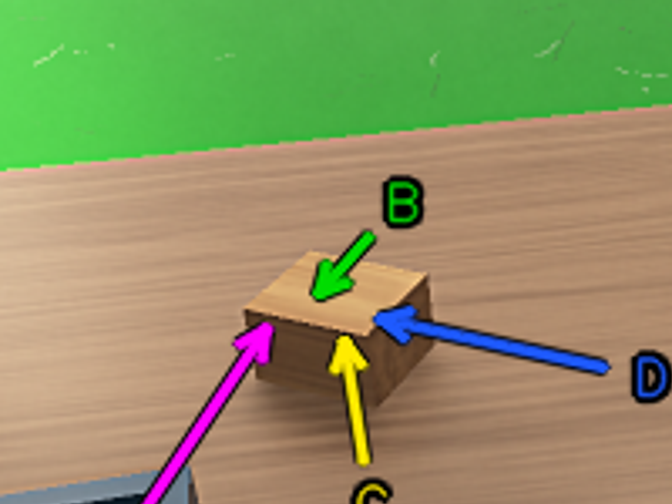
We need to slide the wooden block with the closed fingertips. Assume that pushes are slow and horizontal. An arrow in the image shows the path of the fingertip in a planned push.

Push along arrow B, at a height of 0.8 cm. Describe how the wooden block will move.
It slides, and turns counterclockwise by about 20° (seen from above).
